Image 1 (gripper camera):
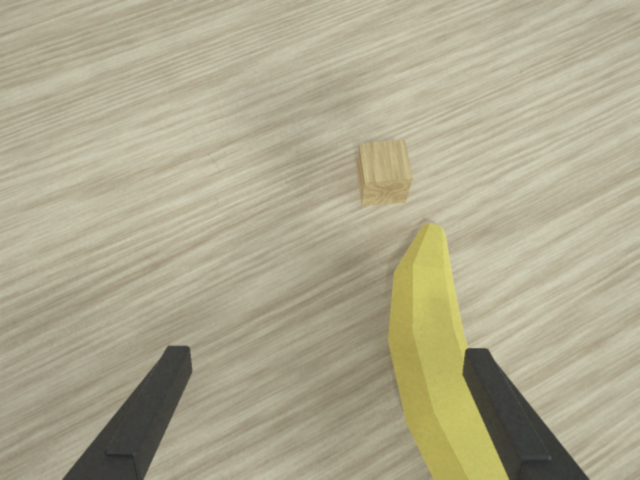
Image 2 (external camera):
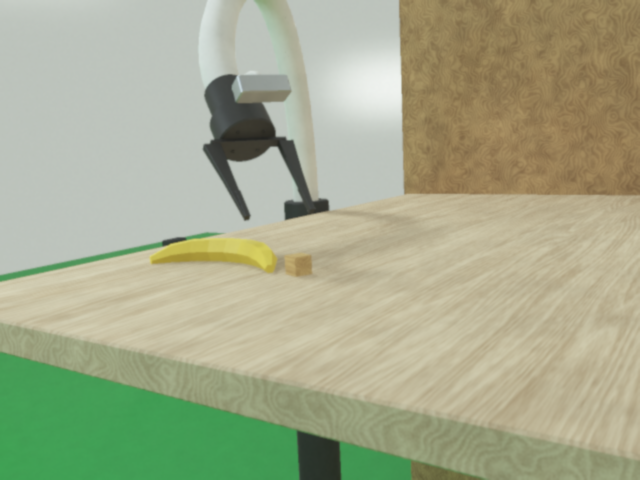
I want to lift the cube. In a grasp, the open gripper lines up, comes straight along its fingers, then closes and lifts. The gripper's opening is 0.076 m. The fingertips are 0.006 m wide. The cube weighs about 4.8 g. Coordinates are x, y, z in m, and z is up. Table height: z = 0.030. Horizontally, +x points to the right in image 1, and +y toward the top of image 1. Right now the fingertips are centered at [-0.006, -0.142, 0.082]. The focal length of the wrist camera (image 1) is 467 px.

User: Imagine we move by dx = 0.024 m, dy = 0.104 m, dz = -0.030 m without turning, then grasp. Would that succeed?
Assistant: No.
